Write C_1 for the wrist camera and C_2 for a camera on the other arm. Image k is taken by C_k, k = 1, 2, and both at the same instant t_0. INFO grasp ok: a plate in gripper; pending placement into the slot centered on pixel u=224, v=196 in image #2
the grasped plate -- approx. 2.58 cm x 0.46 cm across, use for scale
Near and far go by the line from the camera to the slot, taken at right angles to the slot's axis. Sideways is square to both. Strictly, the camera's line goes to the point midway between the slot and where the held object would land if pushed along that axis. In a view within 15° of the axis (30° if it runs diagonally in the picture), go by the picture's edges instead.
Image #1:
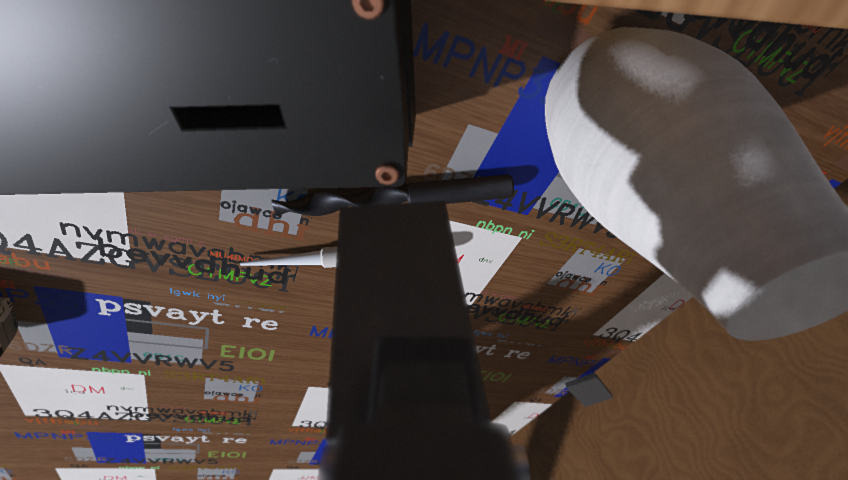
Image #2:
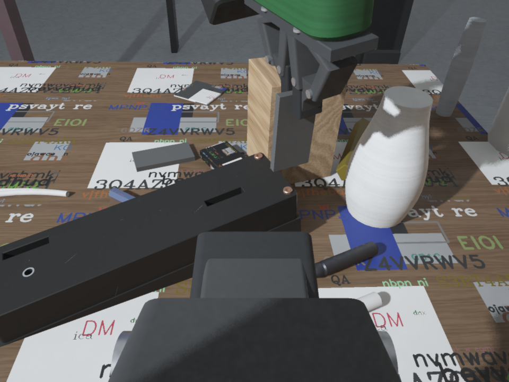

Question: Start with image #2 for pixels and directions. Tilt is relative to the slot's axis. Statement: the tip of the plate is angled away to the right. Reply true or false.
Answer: false
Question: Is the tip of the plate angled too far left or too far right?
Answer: Too far left
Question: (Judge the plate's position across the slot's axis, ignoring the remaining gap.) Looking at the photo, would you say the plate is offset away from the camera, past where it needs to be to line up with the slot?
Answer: Yes
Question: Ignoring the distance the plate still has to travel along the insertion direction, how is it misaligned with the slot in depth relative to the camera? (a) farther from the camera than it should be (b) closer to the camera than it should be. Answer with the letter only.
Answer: a
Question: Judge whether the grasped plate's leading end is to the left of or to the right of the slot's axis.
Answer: right
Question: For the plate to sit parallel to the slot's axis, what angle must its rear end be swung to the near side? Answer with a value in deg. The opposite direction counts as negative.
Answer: 0.4
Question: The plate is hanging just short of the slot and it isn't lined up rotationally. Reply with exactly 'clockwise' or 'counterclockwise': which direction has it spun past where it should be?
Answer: clockwise
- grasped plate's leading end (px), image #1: (393, 210)
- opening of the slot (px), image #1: (229, 118)
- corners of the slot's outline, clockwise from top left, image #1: (171, 108), (278, 105), (285, 127), (182, 129)
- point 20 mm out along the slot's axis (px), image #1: (199, 162)
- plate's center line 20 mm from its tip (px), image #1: (398, 273)
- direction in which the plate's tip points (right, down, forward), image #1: [-0.10, -0.72, 0.68]
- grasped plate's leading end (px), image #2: (289, 165)
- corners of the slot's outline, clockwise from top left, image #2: (204, 200), (240, 186), (244, 191), (207, 206)
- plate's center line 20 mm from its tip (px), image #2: (292, 139)
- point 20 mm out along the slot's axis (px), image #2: (220, 173)
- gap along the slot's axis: 20 mm
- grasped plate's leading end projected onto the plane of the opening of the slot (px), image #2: (289, 187)
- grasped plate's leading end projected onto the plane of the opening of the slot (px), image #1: (397, 164)
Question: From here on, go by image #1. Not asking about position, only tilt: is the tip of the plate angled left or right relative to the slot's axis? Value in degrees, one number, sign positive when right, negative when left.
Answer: -6.1
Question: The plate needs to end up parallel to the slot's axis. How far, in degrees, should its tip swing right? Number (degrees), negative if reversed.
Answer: 6.1
